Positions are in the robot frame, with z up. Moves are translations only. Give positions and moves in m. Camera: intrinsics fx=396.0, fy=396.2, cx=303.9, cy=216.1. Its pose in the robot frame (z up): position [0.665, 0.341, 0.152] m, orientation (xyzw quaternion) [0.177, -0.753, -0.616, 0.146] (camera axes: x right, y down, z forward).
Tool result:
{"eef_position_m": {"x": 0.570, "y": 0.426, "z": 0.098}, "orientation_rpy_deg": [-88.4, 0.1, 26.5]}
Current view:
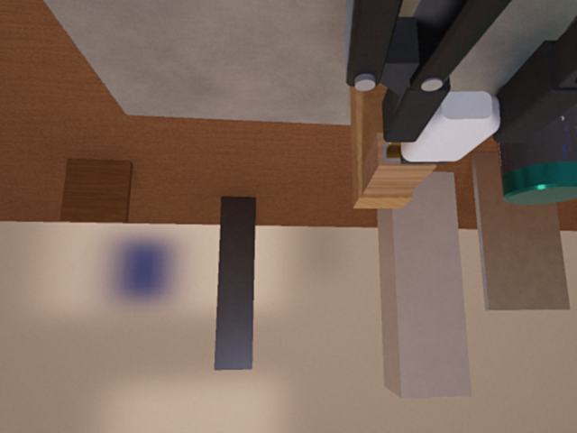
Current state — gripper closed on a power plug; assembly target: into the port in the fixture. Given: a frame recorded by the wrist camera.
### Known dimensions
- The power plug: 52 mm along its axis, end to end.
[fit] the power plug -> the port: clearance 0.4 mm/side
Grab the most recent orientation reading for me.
[-88.4, 0.1, 26.5]
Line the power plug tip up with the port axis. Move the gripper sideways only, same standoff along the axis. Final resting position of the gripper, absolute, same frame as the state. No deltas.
{"x": 0.571, "y": 0.427, "z": 0.089}
